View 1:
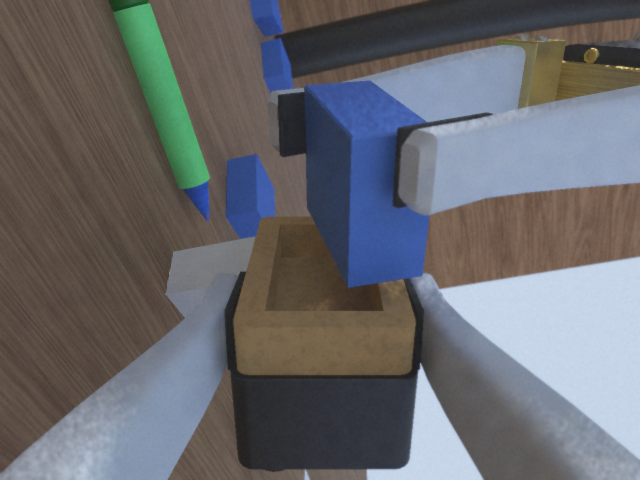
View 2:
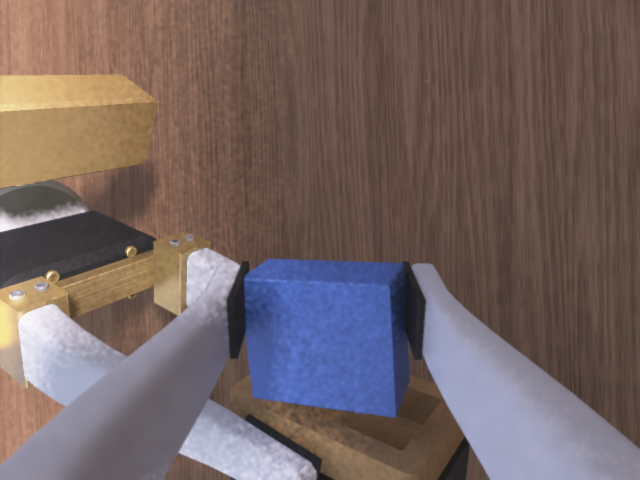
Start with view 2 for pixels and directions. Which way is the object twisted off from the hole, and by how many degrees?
Counterclockwise, 14°

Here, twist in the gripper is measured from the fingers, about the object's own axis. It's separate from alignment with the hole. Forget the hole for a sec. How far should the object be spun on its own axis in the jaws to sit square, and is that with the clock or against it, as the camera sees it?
20 degrees against the clock

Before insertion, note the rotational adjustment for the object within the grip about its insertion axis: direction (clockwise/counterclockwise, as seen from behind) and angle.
Counterclockwise, 20°

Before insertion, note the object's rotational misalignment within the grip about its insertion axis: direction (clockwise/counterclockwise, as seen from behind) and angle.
Clockwise, 20°

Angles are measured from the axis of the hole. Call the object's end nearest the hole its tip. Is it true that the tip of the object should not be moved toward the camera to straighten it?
Yes

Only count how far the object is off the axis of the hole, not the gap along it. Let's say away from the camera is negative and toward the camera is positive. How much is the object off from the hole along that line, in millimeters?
+7.3 mm

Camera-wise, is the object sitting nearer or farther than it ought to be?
nearer

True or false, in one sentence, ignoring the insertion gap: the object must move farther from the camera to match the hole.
True, it must move farther from the camera.

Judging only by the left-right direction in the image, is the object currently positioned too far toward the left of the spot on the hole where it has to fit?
Yes

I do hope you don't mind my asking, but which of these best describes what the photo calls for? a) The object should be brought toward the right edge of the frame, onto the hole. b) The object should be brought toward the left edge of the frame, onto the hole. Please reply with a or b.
a

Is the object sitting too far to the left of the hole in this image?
Yes

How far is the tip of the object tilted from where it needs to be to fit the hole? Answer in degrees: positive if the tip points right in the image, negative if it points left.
+5°
